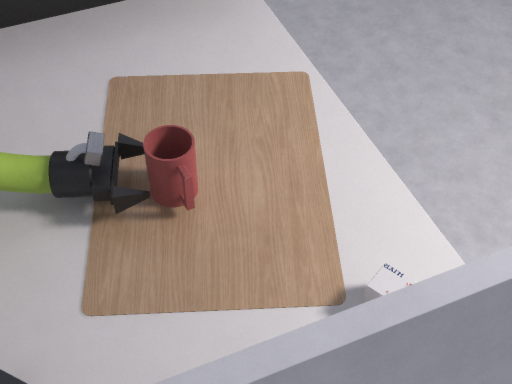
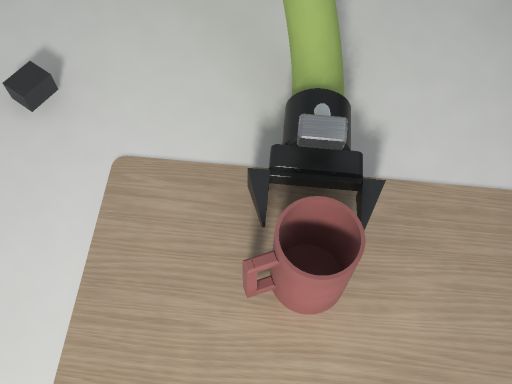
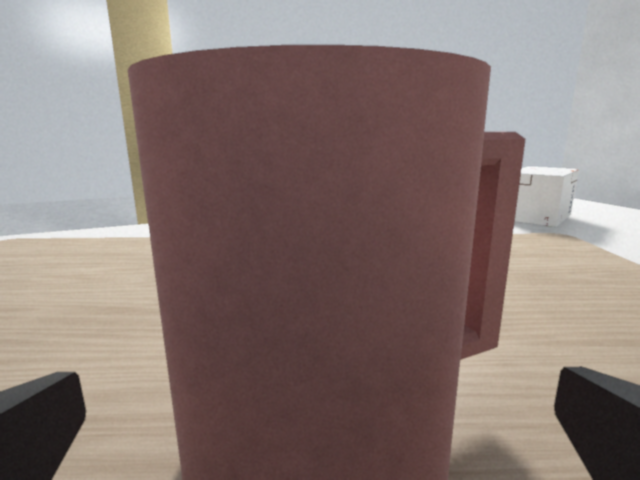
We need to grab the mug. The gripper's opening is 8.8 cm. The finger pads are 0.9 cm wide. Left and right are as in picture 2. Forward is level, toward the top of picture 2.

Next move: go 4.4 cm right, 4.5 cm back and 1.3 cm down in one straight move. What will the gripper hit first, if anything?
The mug
